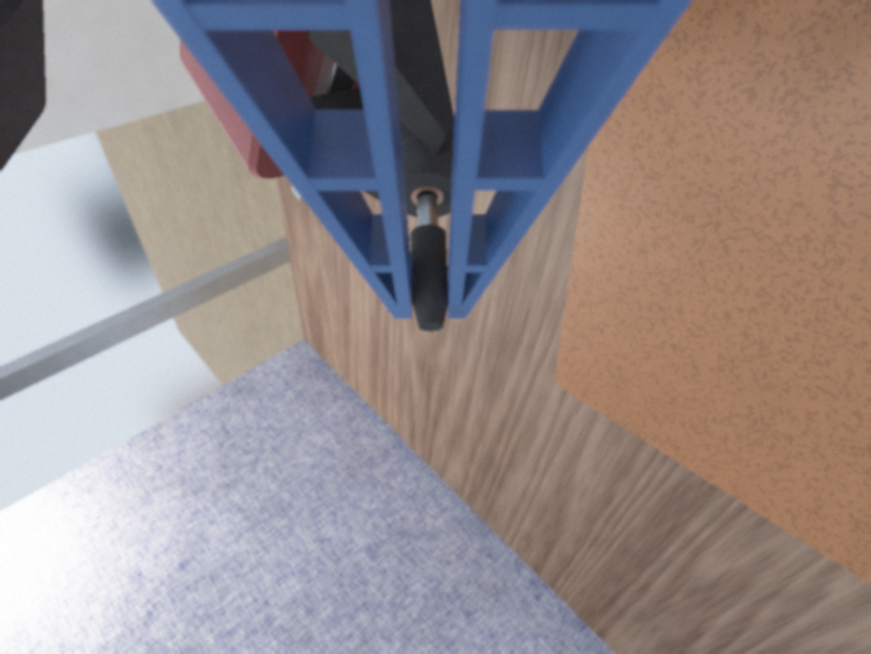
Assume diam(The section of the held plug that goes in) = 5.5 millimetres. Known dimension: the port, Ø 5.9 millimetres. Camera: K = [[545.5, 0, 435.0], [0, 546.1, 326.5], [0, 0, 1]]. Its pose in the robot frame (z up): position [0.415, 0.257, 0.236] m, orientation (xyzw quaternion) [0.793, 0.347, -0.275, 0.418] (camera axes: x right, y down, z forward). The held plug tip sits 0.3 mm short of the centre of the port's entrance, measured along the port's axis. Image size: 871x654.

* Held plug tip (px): [427, 198]
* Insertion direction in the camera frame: [0.00, -0.90, 0.43]
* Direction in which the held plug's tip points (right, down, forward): [-0.03, -0.94, 0.35]
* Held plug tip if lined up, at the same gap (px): [427, 198]
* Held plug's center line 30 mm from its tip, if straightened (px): [426, 295]
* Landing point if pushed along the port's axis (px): [427, 197]

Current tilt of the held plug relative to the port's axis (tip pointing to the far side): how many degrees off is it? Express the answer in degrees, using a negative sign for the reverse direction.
-5.2

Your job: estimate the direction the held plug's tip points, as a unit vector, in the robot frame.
[-0.80, 0.08, -0.59]

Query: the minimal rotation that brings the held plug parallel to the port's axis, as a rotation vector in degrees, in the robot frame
[-3, -3, 3]

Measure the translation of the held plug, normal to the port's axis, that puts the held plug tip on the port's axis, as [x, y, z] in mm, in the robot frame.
[0.0, 0.0, 0.0]

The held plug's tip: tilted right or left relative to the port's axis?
Left

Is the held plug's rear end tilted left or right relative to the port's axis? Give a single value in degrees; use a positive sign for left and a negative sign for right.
-1.7
